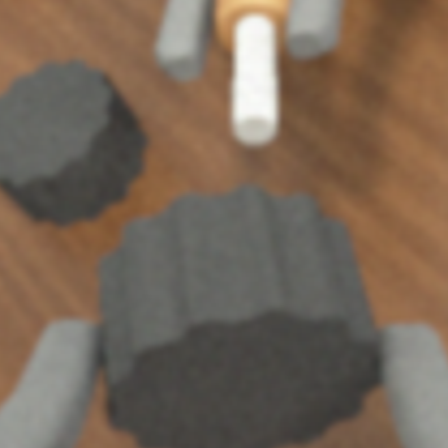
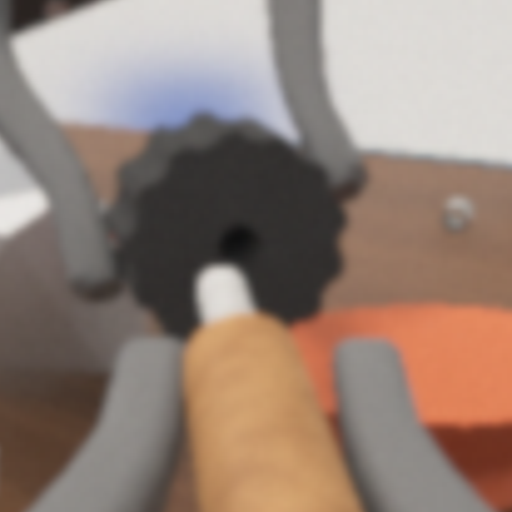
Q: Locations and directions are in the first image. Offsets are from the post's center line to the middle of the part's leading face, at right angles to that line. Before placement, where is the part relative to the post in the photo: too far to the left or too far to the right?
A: It's too far to the left.

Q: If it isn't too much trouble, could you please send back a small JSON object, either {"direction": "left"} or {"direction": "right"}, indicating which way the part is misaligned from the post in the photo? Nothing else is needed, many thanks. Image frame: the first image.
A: {"direction": "left"}

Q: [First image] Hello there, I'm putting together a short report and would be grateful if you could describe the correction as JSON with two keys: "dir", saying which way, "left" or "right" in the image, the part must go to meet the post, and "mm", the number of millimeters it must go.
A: {"dir": "right", "mm": 3.5}

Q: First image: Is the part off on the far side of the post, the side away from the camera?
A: Yes

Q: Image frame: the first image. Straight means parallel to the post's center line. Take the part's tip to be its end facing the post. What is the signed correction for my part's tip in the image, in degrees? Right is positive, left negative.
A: 9°
